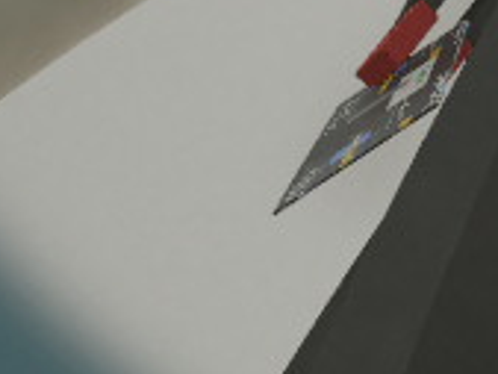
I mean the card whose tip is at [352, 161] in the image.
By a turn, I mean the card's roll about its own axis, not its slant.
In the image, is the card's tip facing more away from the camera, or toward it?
Toward
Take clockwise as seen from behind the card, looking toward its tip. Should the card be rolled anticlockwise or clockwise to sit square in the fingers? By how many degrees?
Clockwise, 13°
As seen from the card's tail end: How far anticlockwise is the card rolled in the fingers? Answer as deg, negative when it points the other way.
+13
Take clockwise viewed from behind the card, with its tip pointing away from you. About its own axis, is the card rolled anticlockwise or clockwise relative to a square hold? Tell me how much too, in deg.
Anticlockwise, 13°
